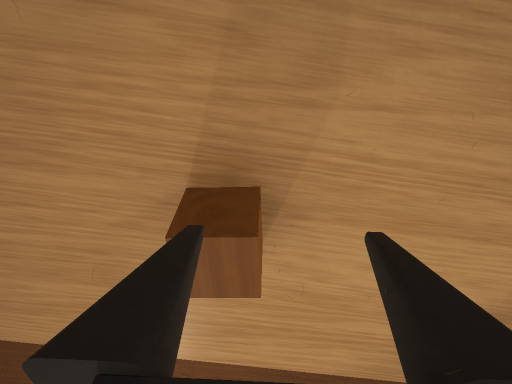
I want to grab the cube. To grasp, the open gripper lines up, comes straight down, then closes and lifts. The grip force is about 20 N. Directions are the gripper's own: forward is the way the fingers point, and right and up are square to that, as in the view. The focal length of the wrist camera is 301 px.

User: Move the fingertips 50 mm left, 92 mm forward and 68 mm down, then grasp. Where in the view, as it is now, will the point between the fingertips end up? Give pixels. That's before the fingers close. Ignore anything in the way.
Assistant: (210, 218)

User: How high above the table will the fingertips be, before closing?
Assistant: 15 mm

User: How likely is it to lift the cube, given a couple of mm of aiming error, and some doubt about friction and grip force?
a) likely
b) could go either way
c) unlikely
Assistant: c

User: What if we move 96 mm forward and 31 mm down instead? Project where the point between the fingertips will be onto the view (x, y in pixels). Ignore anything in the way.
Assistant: (275, 178)

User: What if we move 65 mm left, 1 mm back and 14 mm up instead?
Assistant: (122, 200)
